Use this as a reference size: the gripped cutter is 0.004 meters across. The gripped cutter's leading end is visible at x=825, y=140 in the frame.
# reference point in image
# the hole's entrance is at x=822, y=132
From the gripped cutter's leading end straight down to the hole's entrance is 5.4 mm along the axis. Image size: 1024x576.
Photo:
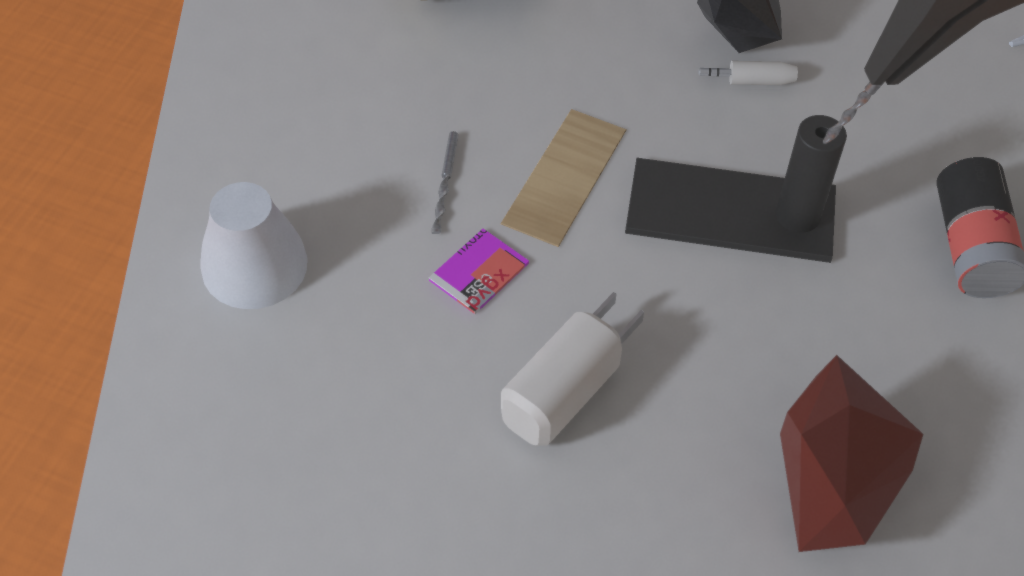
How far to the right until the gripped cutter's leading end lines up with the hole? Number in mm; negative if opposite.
-1.9

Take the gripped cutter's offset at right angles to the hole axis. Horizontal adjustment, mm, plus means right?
-1.9 mm

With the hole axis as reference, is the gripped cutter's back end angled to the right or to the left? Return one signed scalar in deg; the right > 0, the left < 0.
19

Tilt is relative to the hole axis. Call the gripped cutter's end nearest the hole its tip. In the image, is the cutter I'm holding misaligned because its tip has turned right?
No

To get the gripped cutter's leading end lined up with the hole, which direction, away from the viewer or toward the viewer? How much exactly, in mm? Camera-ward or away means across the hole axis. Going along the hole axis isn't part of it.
Away, 8.3 mm

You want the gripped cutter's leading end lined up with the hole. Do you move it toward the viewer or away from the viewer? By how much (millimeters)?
Away, 8.3 mm
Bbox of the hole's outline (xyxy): [815, 126, 830, 138]
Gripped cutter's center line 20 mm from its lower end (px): x=855, y=106
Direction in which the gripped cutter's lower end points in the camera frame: [-0.35, 0.52, 0.78]
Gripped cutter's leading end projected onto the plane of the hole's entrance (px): x=822, y=150
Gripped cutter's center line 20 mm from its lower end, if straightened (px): x=836, y=103
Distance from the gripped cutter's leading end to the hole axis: 8.5 mm
